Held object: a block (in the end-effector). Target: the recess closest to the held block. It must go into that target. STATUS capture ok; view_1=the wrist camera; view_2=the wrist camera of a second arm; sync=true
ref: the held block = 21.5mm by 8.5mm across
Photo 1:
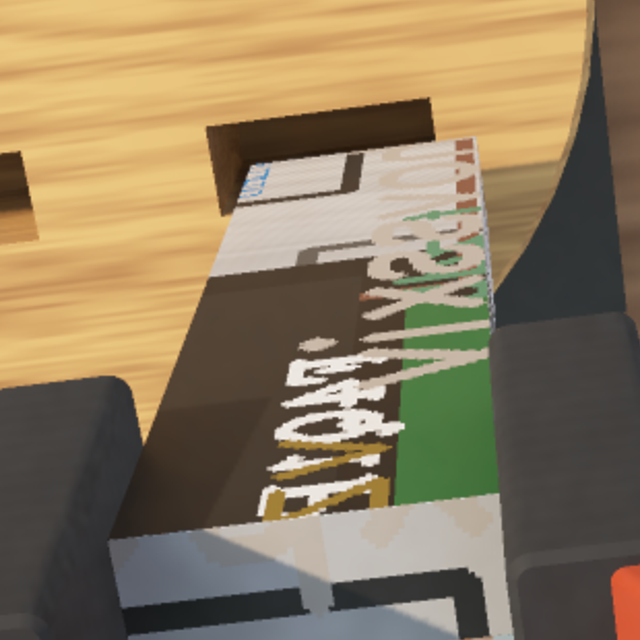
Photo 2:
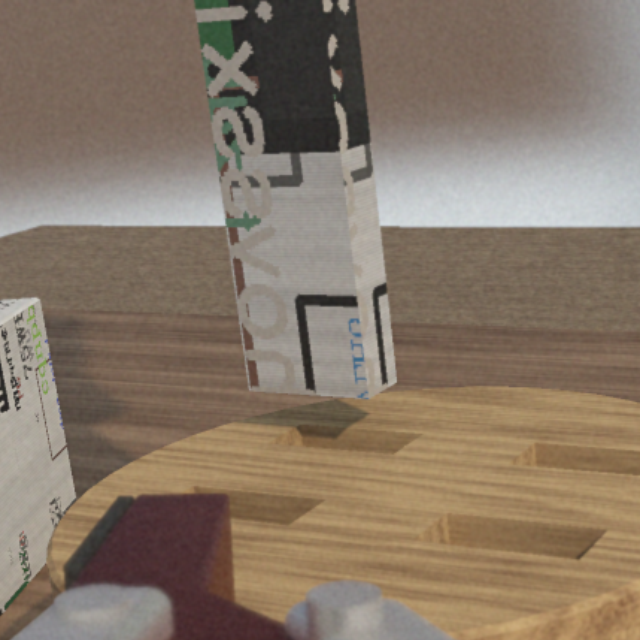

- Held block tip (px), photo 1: (370, 193)
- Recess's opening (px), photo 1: (324, 157)
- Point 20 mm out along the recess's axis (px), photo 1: (311, 211)
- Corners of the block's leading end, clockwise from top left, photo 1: (251, 165), (476, 136), (487, 221), (265, 250)
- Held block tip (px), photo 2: (322, 386)
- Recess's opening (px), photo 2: (344, 438)
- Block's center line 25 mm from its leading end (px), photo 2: (302, 225)
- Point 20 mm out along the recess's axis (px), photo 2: (329, 310)
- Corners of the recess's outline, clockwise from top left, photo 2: (267, 443), (300, 424), (423, 433), (393, 454)
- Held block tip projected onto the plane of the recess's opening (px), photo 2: (328, 431)
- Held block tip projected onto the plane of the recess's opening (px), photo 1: (372, 174)

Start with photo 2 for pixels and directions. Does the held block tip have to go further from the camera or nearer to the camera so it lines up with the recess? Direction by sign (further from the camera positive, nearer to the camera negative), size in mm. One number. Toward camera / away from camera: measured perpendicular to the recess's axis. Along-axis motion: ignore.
-4

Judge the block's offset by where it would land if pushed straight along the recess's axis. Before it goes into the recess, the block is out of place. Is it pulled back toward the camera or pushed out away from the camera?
Pushed out

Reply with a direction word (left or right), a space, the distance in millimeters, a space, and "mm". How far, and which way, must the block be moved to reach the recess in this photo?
right 2 mm

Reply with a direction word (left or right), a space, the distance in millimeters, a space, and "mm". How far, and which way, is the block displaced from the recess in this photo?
left 2 mm

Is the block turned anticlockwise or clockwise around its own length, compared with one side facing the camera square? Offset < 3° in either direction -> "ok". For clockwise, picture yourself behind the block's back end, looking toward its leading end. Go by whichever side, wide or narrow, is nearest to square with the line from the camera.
Clockwise
